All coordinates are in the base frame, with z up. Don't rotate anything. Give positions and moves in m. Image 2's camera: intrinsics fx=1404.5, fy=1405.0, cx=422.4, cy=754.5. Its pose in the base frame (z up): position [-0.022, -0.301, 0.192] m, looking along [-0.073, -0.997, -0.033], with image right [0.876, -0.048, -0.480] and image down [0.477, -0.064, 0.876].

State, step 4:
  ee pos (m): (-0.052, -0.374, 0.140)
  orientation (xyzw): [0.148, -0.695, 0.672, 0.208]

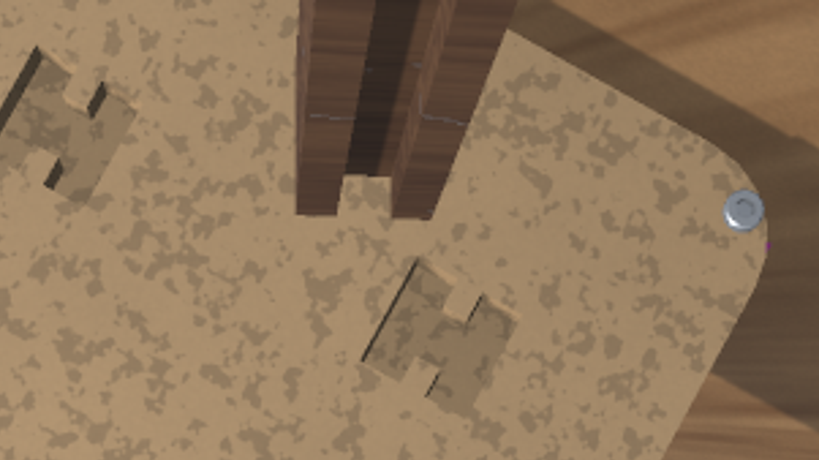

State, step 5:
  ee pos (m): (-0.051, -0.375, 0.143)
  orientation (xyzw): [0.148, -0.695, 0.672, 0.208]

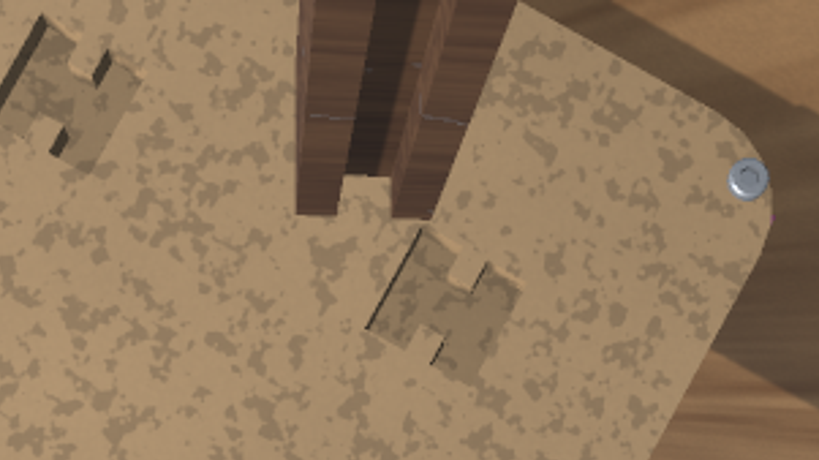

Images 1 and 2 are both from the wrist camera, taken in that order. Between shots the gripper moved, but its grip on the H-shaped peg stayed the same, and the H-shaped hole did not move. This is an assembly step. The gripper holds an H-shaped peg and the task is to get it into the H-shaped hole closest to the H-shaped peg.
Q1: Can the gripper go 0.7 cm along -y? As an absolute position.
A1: (-0.051, -0.382, 0.143)
